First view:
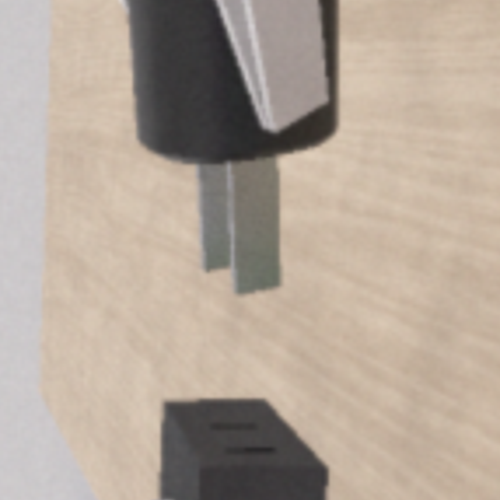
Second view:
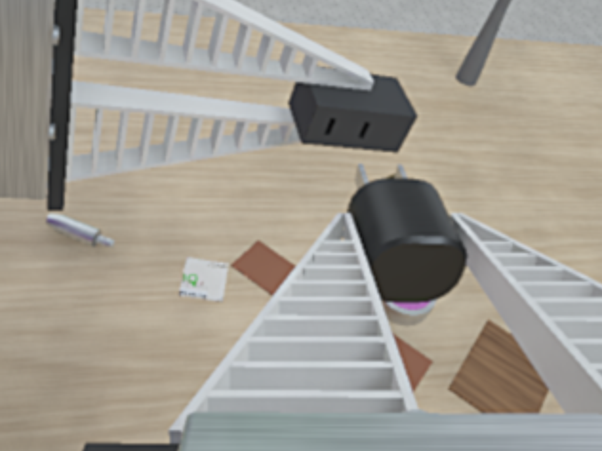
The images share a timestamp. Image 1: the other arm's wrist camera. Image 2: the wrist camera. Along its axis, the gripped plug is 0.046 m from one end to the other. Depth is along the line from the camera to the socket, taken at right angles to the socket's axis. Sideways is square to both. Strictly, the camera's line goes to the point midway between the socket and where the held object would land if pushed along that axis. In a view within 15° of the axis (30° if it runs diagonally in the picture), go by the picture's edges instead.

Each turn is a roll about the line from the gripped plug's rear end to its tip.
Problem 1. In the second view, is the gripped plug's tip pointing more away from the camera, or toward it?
away
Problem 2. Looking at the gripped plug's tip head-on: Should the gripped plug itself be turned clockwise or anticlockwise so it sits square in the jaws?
clockwise
